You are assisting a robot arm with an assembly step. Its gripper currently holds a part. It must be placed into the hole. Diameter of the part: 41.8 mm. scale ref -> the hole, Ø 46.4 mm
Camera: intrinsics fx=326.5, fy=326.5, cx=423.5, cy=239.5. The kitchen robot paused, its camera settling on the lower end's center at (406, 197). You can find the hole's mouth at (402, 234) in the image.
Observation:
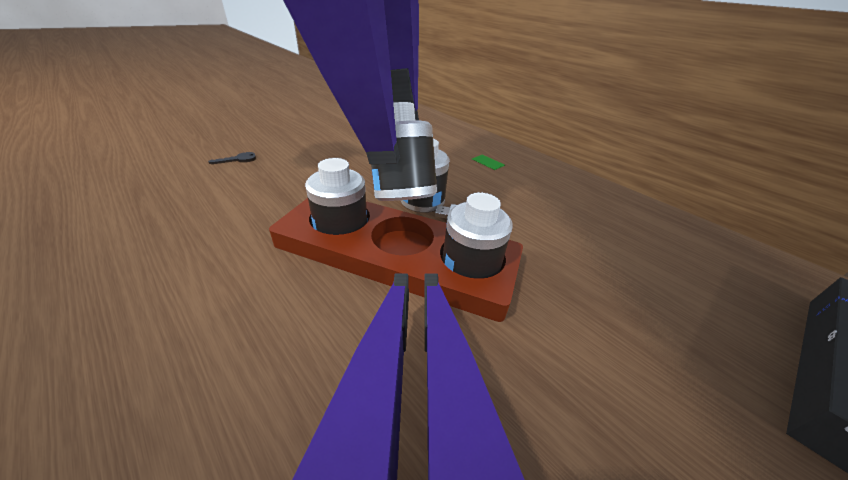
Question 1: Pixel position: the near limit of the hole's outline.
(402, 255)
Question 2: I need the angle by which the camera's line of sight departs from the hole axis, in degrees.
52 deg
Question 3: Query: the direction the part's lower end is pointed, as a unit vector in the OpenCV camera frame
[0.08, 0.97, 0.22]
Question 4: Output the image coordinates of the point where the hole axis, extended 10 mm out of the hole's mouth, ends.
(403, 223)
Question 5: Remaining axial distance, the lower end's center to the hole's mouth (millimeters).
33.5 mm
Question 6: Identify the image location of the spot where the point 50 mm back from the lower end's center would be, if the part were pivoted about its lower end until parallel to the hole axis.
(408, 122)
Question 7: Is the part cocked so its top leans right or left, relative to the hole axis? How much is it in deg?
Left, 7 deg
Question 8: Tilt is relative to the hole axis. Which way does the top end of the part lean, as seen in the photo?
Left
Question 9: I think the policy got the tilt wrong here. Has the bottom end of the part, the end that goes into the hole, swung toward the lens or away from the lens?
toward
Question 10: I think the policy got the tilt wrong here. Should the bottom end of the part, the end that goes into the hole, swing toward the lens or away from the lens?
away
